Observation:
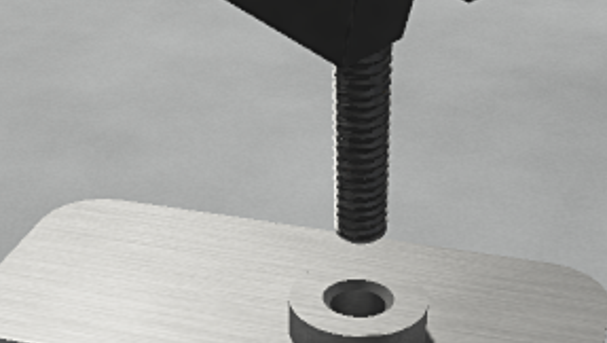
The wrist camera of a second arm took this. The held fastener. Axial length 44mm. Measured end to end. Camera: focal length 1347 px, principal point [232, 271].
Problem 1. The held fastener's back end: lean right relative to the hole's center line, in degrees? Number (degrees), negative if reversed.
-1

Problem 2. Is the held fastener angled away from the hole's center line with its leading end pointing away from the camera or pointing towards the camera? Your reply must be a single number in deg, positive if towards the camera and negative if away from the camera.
-12

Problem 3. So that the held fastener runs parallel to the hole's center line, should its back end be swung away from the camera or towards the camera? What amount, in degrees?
12° away

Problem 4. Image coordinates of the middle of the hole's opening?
[358, 297]

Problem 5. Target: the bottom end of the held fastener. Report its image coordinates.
[360, 228]

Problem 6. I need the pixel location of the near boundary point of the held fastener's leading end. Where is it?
[360, 245]

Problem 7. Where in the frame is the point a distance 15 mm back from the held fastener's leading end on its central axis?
[361, 118]

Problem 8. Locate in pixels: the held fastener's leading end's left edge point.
[334, 228]

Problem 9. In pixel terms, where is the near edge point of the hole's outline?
[357, 313]

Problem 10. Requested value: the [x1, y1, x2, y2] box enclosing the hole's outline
[330, 283, 386, 313]

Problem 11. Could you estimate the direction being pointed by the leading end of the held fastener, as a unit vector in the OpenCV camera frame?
[0.06, 0.74, 0.67]

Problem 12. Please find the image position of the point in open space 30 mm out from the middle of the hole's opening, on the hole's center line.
[368, 50]

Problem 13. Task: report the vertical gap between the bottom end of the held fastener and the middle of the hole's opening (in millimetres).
9

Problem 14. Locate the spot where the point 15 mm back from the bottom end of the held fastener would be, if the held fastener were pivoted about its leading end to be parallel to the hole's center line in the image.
[365, 103]

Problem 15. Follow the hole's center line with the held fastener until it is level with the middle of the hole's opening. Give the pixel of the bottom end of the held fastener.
[358, 298]
